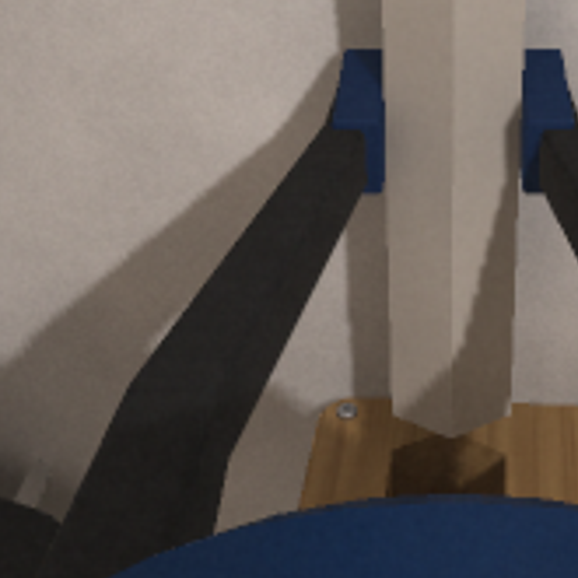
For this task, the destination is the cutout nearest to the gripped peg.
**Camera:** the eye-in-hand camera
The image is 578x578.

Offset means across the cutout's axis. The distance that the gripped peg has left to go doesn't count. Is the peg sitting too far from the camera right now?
Yes
